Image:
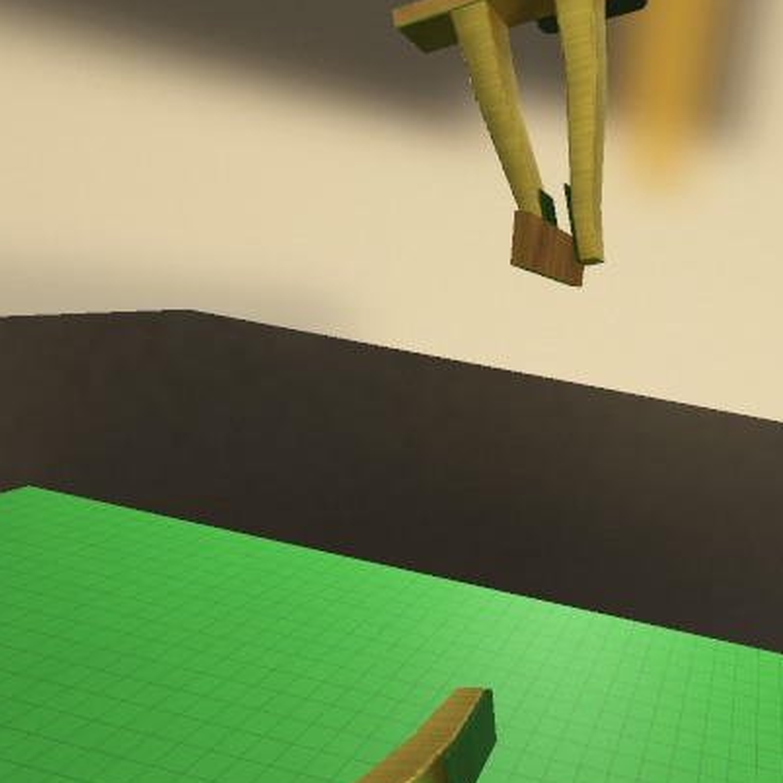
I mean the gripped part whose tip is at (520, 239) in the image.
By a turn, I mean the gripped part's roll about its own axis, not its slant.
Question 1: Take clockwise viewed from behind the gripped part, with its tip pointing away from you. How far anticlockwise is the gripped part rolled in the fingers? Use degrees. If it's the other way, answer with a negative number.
18.6
